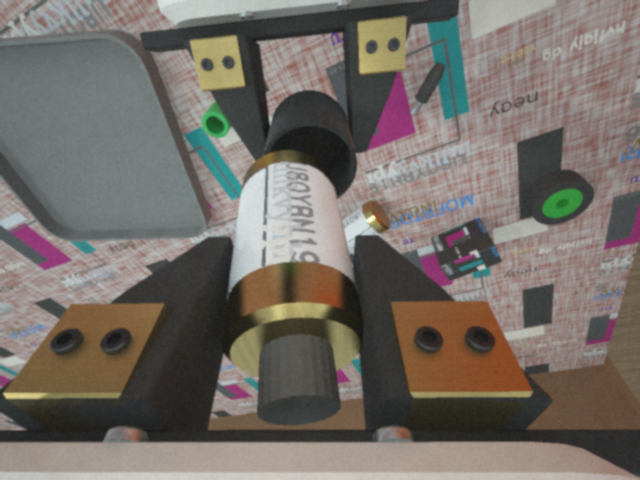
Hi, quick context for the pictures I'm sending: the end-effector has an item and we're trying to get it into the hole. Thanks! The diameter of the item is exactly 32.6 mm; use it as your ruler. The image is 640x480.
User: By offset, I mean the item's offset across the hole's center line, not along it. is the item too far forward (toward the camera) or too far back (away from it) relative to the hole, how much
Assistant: too far back, 2.0 mm

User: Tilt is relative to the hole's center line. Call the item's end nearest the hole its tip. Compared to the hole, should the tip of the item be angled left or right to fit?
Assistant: Right.

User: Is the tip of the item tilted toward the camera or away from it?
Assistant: toward

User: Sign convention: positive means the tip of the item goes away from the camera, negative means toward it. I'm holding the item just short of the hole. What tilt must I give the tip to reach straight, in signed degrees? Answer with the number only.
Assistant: 3

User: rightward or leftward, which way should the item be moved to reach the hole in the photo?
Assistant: rightward

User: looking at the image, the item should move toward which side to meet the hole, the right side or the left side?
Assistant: the right side
